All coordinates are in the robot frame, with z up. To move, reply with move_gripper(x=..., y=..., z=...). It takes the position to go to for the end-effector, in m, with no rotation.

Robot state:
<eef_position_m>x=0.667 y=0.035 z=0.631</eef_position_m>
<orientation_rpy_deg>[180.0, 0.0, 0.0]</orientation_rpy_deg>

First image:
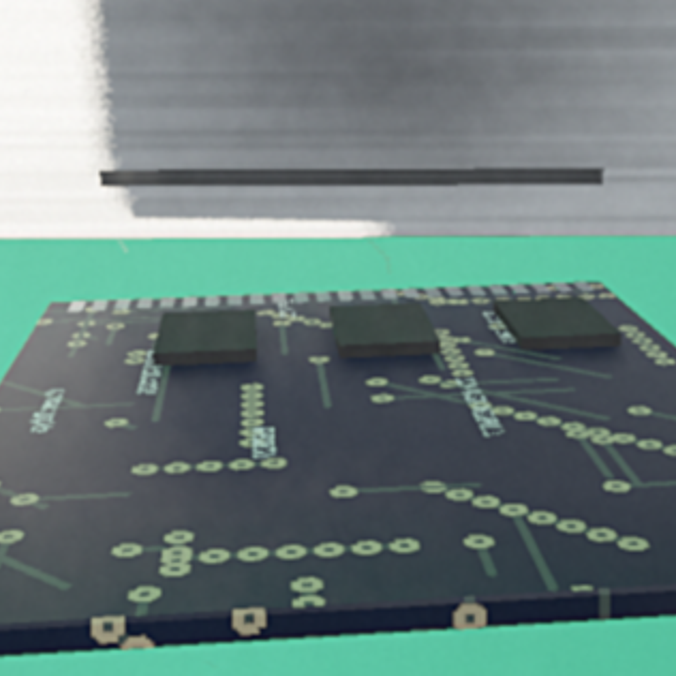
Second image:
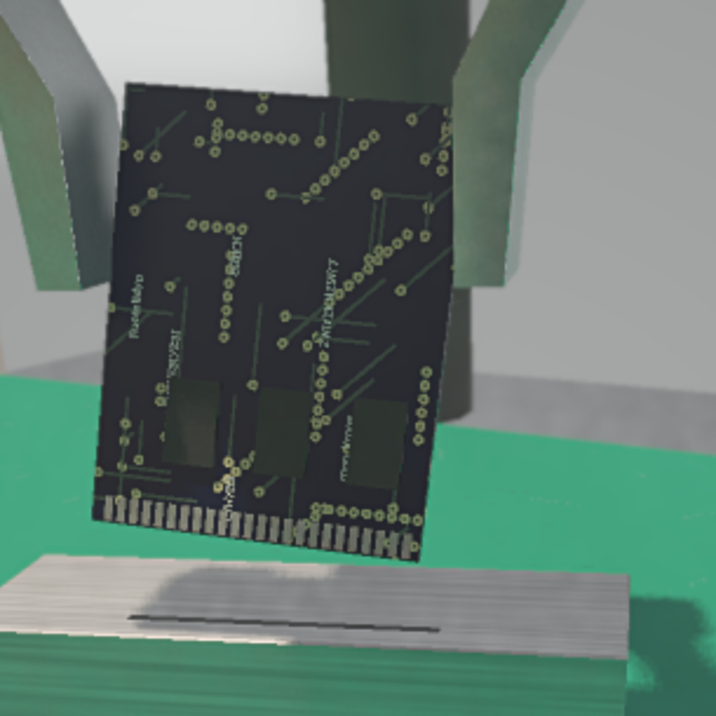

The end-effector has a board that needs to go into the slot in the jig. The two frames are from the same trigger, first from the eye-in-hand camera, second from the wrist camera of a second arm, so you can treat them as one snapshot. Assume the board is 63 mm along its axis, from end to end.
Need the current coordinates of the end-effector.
x=0.667 y=0.035 z=0.631

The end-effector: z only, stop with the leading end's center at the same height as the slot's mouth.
move_gripper(x=0.667, y=0.035, z=0.616)

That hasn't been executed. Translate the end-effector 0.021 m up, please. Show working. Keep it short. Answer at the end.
Now at x=0.667 y=0.035 z=0.631
Move by x=0.000 y=0.000 z=0.021
x: 0.667 + 0.000 = 0.667
y: 0.035 + 0.000 = 0.035
z: 0.631 + 0.021 = 0.652
Final answer: move_gripper(x=0.667, y=0.035, z=0.652)
